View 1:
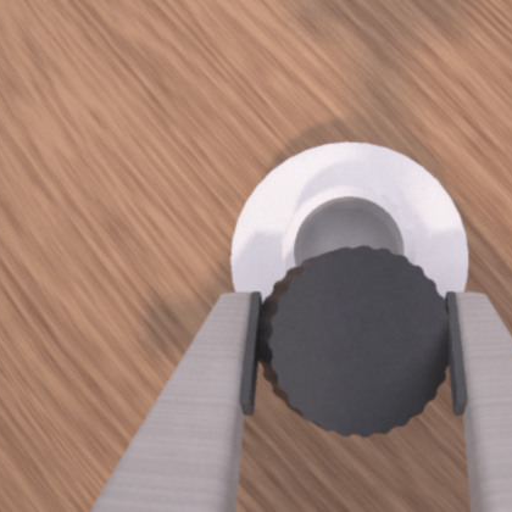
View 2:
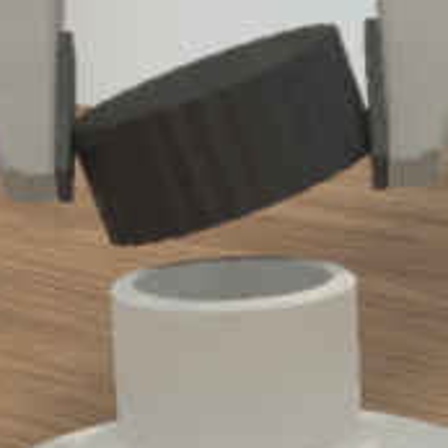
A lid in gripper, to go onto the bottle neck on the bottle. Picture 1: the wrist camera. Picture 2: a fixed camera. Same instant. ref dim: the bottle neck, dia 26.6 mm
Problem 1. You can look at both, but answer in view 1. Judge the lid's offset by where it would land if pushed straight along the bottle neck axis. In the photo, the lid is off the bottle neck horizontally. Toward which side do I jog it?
The right side

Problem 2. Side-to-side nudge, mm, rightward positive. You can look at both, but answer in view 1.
1.3 mm

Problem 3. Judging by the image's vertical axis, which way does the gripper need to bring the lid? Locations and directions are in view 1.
Up

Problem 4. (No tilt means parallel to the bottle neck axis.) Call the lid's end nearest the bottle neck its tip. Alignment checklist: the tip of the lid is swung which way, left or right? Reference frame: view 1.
left

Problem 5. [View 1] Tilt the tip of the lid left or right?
Right
